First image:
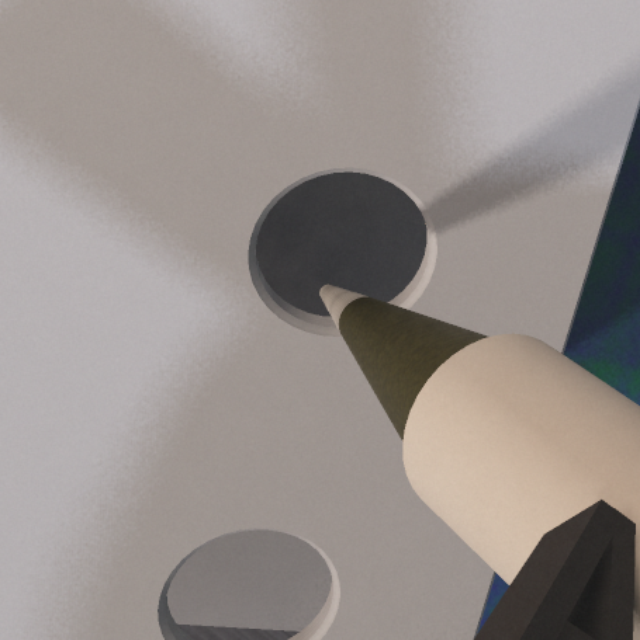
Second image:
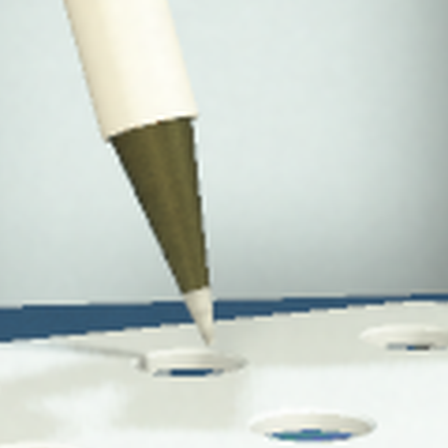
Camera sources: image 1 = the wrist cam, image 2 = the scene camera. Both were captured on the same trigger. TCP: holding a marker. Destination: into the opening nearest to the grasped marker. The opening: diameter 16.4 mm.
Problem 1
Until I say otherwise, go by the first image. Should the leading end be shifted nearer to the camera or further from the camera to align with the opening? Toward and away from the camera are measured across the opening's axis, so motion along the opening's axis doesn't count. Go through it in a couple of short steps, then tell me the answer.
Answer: The first image: leading end at x=327, y=291, opening at x=344, y=253
The second image: leading end at x=210, y=344, opening at x=189, y=362
Let g be the gap along the axis, d the offset away from the first image's camera, and s the offset to the right in the first image
s ≈ -2.1 mm
In the first image it looks 3.3 mm out along the axis: 0.4 g + 0.92 d + 0.02 s = 3.3
In the second image it looks 2.6 mm out along the axis: 0.97 g + 0.16 d + 0.17 s = 2.6
Solving: g = 2.6 mm, d = 2.5 mm
Final answer: nearer
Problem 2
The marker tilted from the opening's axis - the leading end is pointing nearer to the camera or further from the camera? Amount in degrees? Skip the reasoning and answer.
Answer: 2° further
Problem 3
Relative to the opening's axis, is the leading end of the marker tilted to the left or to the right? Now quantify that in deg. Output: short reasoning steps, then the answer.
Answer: Leading end at x=327, y=291
30 mm back along its center line: x=474, y=411
If it were straight, that would be at x=346, y=457
The difference has a component of 134.4 px to the right
At about 13.42 px/mm, that's 134.4 / 13.42 = 10.0 mm
Its back end leans asin(10.0 / 30) = 19° that way, so its leading end points to the left
Final answer: 19° left
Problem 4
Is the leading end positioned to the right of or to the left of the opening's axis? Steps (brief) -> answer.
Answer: Leading end at x=327, y=291, opening at x=344, y=253
Gap along the axis ≈ 2.6 mm
Pushed straight in, it lands at x=325, y=280
Its miss has a component of 22.3 px to the left
Scale that way ≈ 10.73 px/mm
Offset = 22.3 / 10.73 = 2.1 mm
Final answer: left
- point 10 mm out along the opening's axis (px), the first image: x=351, y=297
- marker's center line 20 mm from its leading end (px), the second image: x=174, y=213
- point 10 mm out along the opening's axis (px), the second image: x=188, y=296
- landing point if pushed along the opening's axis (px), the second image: x=211, y=361
